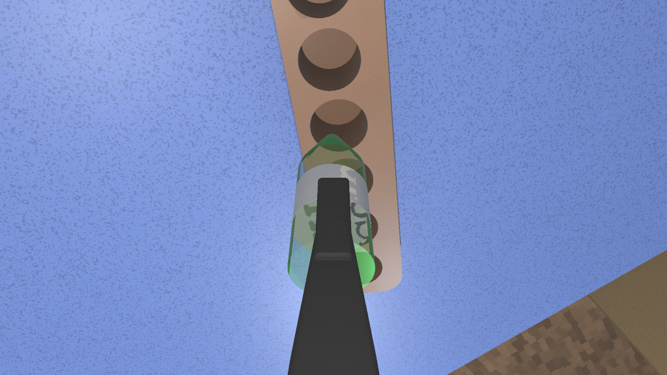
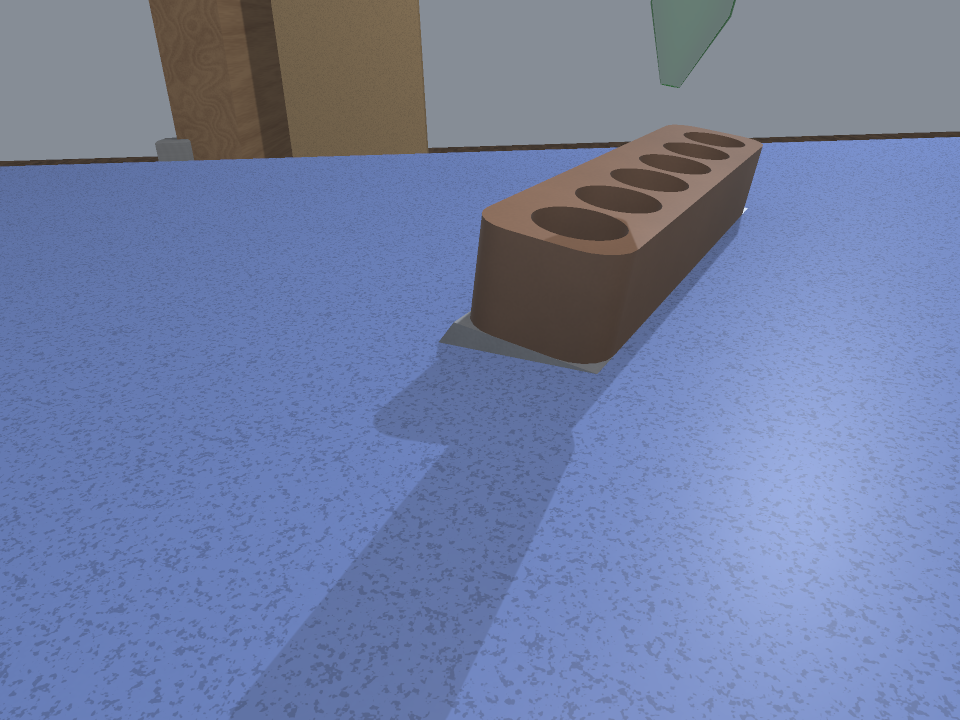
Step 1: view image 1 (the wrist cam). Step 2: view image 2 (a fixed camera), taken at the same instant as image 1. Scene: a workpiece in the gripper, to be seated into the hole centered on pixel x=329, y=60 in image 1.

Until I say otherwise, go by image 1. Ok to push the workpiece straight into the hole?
Not yet. Tilt the workpiece's back end 4 degrees nearer to the camera, pivoting on its leading end. Shift the workpiece 19.7 mm nearer to the camera. Then push it straight in.
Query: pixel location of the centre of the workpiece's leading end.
[331, 140]
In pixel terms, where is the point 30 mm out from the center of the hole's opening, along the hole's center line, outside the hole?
[330, 89]
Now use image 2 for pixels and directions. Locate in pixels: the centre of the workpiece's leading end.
[669, 85]
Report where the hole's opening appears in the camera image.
[618, 198]
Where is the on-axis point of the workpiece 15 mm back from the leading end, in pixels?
[685, 28]
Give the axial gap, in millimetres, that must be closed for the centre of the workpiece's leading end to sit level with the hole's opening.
29.2 mm
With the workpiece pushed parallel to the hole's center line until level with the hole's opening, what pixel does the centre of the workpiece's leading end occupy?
[646, 186]
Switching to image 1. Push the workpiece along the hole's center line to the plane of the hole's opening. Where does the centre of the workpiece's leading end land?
[331, 107]
